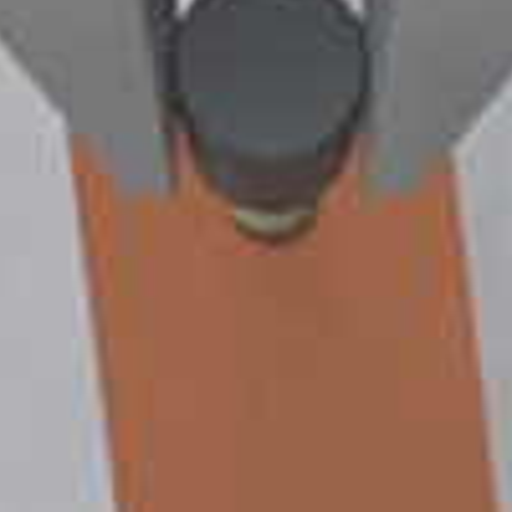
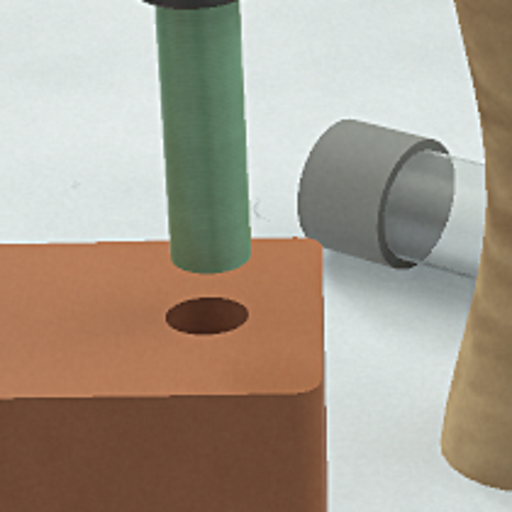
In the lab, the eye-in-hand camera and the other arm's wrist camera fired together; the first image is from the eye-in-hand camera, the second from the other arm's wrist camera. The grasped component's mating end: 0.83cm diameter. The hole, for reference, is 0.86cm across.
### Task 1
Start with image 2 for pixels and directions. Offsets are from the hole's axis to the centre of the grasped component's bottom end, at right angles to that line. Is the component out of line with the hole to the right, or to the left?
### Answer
right

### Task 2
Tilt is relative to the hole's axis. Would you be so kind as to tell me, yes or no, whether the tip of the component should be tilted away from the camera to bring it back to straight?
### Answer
No

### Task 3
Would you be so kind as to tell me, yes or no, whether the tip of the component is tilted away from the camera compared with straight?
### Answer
Yes
